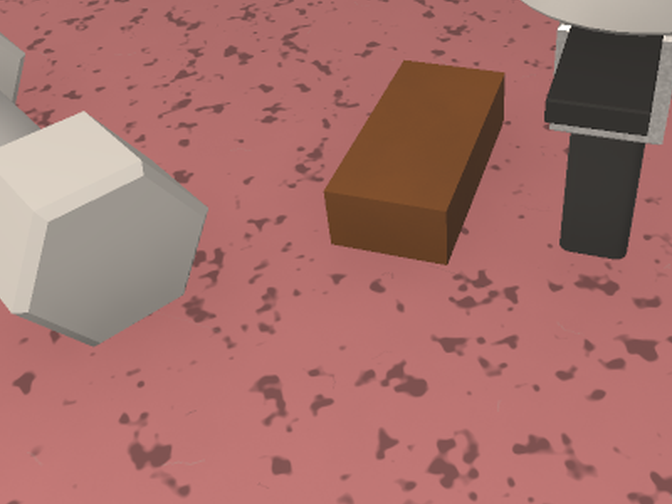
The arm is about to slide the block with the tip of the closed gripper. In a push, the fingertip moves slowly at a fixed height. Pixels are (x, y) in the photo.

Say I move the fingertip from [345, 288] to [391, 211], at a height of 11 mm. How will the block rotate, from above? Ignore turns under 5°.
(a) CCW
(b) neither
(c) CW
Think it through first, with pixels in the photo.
In the photo, it goes mostly up.
The center of mass is at [423, 153].
The push's line passes through the center of mass.
Pushing up, through the center of mass, slides it with almost no turn.
Answer: b
